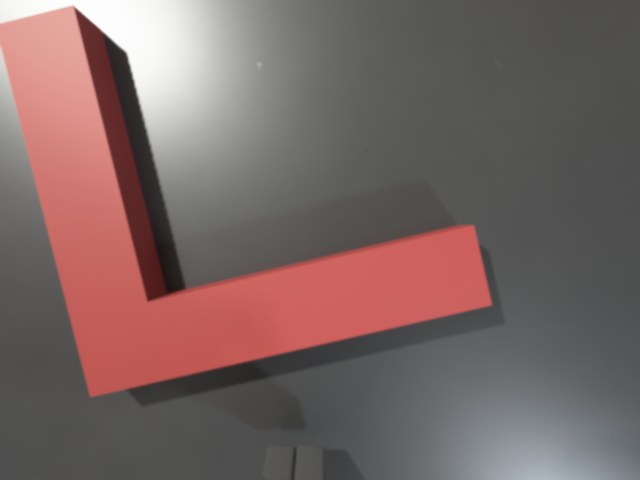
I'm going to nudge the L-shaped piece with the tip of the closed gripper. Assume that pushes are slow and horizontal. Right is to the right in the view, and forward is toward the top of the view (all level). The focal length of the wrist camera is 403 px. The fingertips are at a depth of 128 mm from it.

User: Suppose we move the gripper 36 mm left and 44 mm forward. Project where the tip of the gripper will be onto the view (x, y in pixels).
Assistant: [184, 317]

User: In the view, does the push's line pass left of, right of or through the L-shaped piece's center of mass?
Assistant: Left of it

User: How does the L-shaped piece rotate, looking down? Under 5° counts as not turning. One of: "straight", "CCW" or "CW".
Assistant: CW

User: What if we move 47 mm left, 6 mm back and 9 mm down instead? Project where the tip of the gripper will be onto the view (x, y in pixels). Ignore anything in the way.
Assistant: [161, 455]
